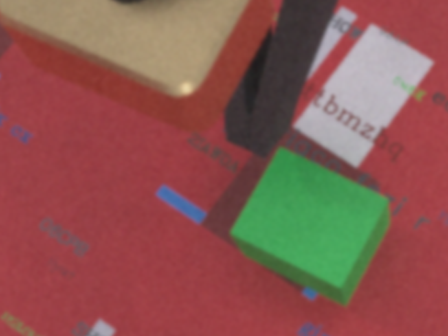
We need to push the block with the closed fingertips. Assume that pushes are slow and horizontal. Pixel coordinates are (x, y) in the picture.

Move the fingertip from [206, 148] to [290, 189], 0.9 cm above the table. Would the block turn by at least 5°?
Yes.

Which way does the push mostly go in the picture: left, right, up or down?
right
